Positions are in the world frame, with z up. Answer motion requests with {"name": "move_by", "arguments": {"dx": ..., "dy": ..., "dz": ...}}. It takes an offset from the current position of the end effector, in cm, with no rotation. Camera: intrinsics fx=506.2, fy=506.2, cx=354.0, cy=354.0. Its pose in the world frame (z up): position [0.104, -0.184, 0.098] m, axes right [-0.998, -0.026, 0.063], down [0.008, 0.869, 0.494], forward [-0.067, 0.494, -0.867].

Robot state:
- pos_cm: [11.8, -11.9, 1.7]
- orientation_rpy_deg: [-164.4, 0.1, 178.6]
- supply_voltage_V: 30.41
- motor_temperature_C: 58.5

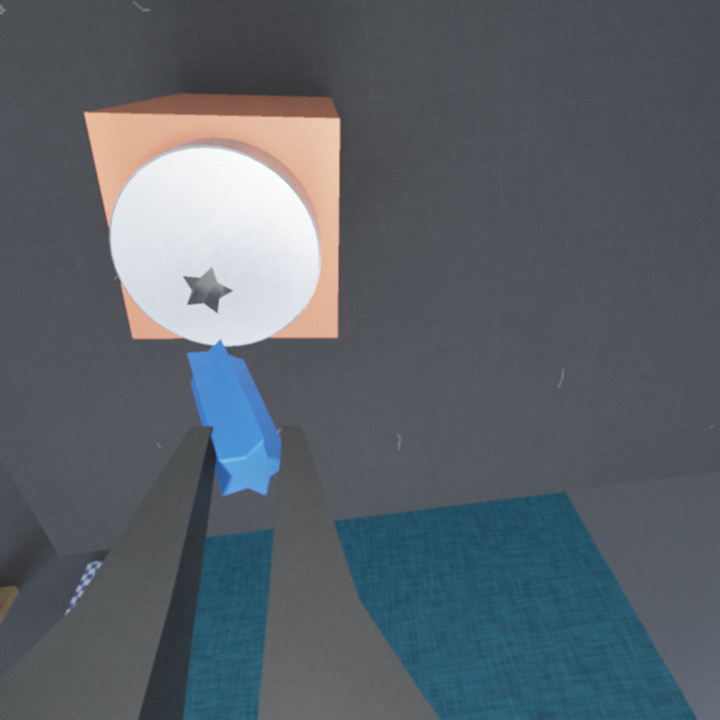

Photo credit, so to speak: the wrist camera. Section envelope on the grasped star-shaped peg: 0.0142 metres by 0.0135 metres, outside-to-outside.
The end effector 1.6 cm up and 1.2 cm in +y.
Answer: {"name": "move_by", "arguments": {"dx": 0.0, "dy": 1.2, "dz": 1.6}}

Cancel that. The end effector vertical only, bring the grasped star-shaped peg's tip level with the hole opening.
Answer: {"name": "move_by", "arguments": {"dx": 0.0, "dy": 0.0, "dz": -2.8}}

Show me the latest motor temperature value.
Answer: 58.5 C
